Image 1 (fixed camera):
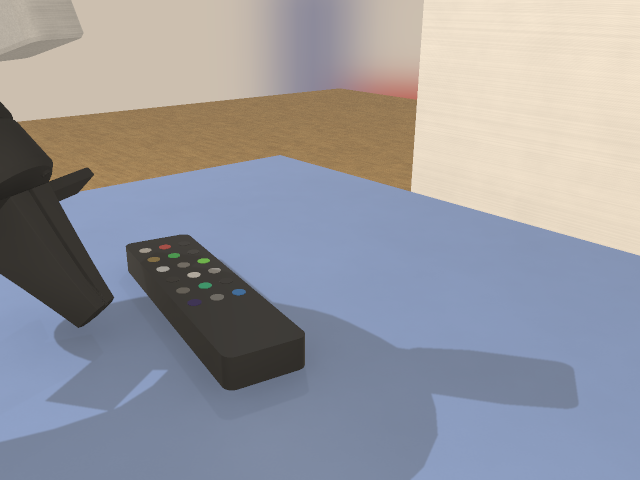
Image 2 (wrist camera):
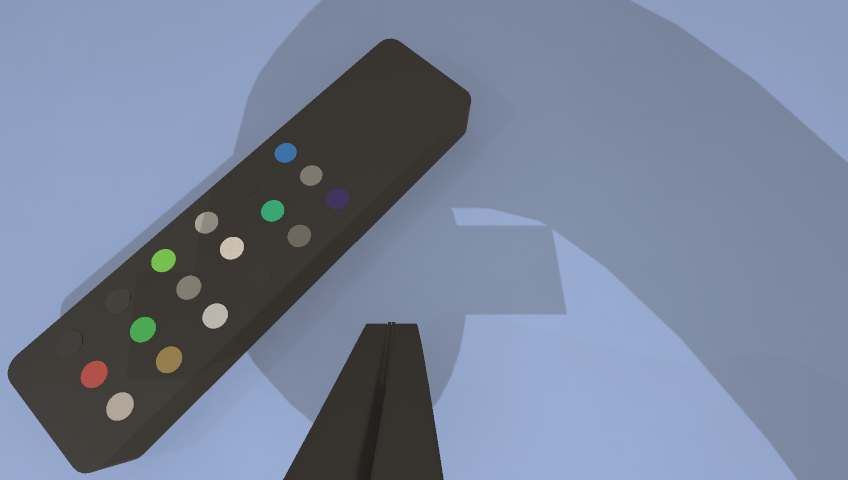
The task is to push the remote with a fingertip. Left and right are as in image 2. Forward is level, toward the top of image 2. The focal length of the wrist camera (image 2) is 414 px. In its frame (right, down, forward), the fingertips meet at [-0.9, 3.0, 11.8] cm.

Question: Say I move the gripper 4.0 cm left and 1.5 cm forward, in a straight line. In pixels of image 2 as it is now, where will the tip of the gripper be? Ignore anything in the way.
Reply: [259, 294]

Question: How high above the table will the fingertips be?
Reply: 1.2 cm

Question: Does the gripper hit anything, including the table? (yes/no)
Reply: yes

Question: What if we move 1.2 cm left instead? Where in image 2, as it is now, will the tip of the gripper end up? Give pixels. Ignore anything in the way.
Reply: [349, 346]
